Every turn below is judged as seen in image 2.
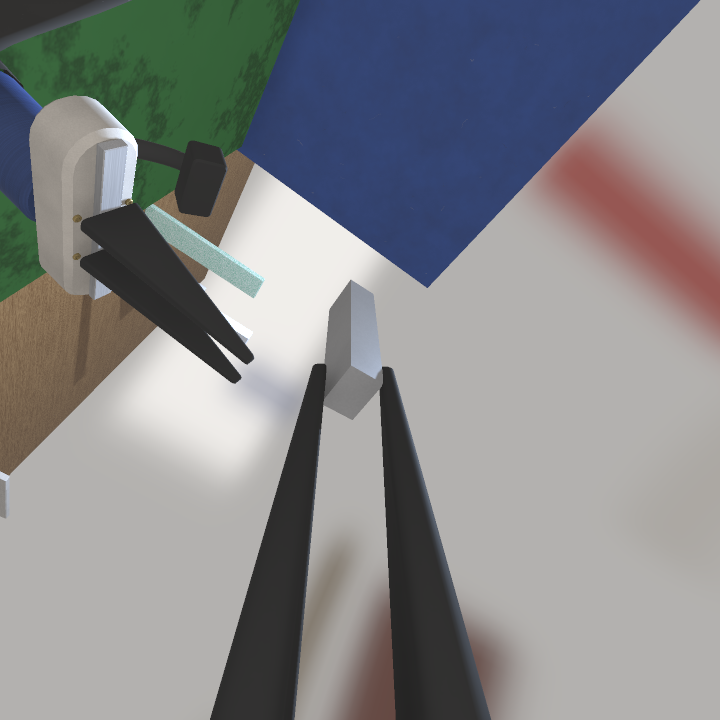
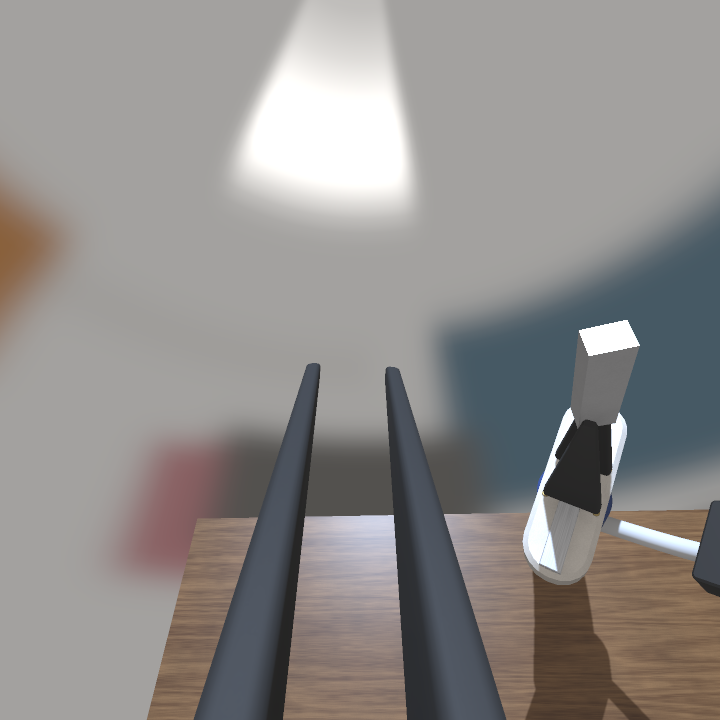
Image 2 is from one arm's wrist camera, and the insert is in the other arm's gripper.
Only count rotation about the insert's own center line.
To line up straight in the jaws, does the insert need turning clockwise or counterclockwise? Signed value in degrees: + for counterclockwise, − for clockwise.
-31
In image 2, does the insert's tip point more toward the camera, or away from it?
toward
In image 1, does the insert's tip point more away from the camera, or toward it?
away
